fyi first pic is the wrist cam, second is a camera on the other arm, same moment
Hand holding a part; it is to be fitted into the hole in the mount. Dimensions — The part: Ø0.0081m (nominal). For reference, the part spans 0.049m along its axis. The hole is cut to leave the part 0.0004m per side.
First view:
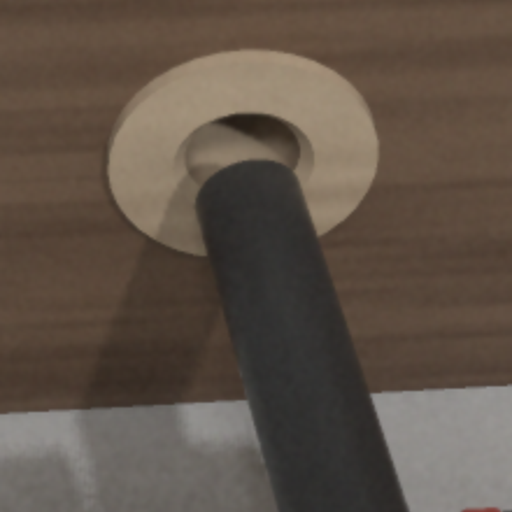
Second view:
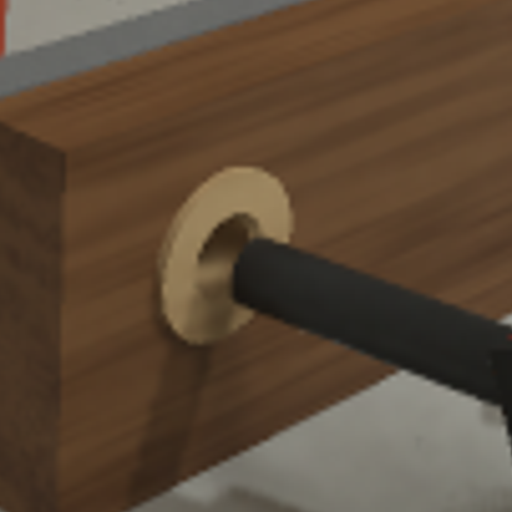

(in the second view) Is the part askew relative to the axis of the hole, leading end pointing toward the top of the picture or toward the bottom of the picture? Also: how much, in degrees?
Down, 3.8°
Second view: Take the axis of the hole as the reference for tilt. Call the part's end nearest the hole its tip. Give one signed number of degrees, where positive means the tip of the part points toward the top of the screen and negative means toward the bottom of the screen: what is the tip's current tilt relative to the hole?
-3.8
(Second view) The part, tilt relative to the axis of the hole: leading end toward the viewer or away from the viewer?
Toward
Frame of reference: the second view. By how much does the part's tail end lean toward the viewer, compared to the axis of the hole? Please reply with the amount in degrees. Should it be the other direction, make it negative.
-5.8
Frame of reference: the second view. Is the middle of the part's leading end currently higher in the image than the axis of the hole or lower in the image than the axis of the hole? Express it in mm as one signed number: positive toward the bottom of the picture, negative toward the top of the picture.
0.1
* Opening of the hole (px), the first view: (243, 164)
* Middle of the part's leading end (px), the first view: (248, 199)
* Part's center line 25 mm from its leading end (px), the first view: (328, 463)
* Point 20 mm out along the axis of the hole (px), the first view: (270, 367)
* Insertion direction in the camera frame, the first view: [-0.07, -0.69, 0.72]
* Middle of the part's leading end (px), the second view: (251, 270)
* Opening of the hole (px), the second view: (228, 258)
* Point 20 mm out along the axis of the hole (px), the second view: (369, 324)
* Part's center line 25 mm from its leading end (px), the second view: (452, 346)
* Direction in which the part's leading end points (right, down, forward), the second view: [-0.73, -0.37, 0.58]
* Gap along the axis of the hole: 3.5 mm
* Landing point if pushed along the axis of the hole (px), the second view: (228, 259)
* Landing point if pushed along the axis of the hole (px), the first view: (243, 166)
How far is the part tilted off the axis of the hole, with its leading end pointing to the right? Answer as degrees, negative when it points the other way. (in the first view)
-6.9
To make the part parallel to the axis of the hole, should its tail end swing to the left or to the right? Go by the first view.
Left
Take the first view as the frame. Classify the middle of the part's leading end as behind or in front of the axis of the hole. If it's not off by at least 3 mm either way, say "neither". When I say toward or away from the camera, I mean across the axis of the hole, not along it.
neither
